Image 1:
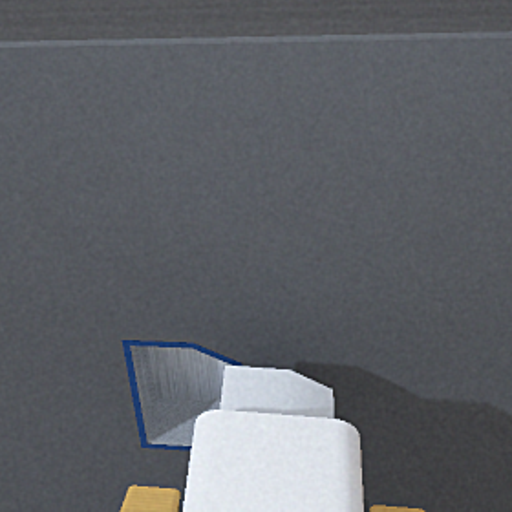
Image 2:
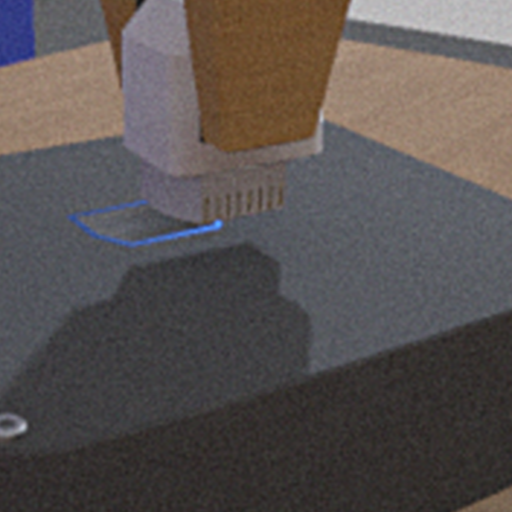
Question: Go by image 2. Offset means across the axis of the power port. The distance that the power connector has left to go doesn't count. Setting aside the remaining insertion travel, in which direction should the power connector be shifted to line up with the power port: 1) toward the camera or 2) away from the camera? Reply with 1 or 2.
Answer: 2
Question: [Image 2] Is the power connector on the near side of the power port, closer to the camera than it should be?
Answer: Yes
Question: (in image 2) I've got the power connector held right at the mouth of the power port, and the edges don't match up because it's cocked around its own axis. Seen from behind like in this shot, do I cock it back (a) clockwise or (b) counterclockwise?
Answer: b
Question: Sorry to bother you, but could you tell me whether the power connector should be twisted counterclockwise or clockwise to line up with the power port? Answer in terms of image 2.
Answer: Counterclockwise
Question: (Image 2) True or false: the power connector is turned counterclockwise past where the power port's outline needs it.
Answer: False
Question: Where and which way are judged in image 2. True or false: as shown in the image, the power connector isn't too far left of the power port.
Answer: True
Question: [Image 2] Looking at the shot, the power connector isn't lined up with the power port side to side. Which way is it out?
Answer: Right
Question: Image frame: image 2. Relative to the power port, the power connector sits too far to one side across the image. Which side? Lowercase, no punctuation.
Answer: right
